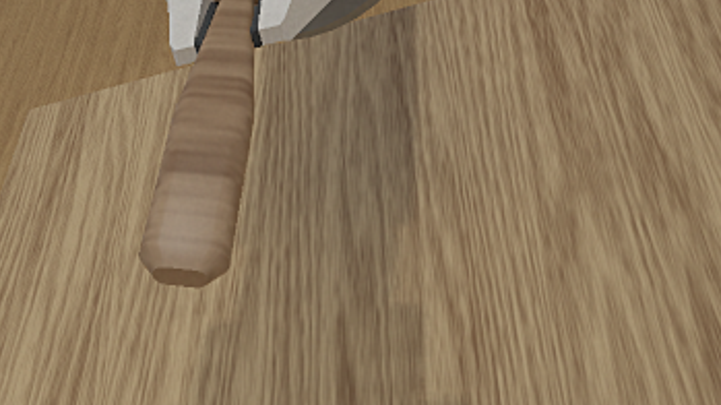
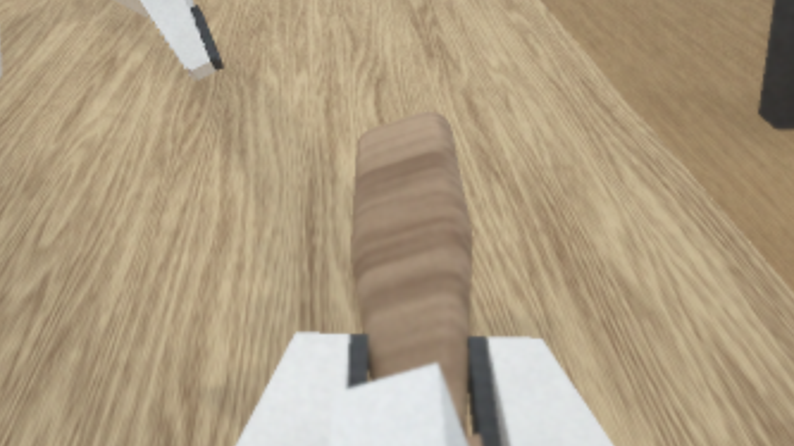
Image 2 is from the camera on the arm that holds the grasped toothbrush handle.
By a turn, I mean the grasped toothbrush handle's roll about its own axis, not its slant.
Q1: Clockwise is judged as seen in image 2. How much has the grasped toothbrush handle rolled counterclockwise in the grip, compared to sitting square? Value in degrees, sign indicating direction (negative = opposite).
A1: 20

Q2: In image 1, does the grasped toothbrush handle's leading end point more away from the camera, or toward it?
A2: toward

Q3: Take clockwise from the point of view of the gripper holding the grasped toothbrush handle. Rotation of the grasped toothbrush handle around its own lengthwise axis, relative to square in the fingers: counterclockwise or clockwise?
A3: counterclockwise

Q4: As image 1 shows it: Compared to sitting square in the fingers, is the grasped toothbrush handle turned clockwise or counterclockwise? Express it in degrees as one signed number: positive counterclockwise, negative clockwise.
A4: -20
